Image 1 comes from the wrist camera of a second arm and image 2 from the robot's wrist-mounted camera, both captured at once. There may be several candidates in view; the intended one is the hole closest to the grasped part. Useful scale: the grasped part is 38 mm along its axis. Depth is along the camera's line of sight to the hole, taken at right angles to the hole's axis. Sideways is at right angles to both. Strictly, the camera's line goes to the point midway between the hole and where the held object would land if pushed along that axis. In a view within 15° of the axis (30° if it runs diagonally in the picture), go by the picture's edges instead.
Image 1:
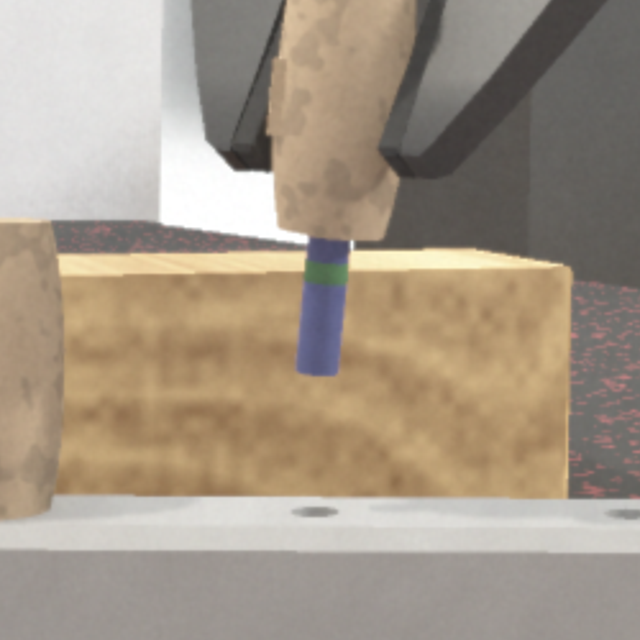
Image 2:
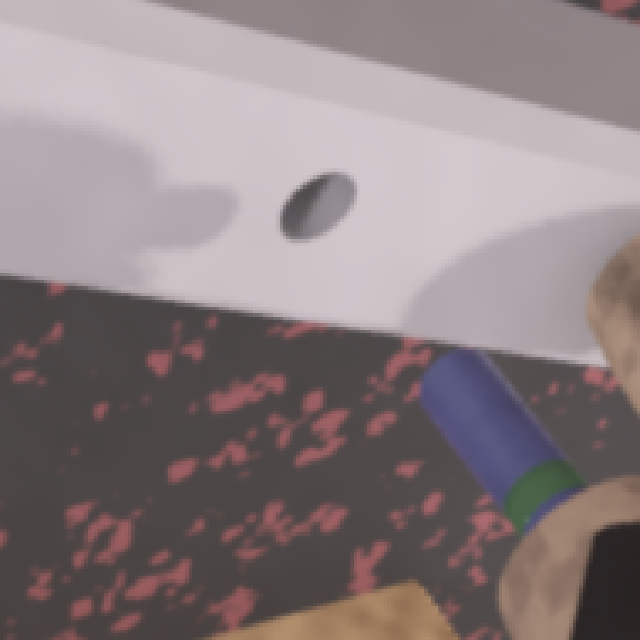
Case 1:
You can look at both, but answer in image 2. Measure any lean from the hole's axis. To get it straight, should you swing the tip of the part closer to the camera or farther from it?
closer
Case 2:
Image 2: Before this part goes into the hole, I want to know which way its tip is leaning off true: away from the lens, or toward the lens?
Away from the lens
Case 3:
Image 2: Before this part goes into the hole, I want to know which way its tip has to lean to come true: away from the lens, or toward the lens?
Toward the lens
